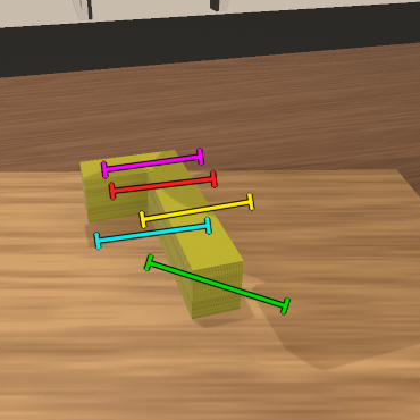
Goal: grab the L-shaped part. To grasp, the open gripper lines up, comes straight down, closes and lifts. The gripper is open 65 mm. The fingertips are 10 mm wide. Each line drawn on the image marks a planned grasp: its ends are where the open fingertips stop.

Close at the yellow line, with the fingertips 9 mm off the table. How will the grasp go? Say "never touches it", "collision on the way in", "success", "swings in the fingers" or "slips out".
success
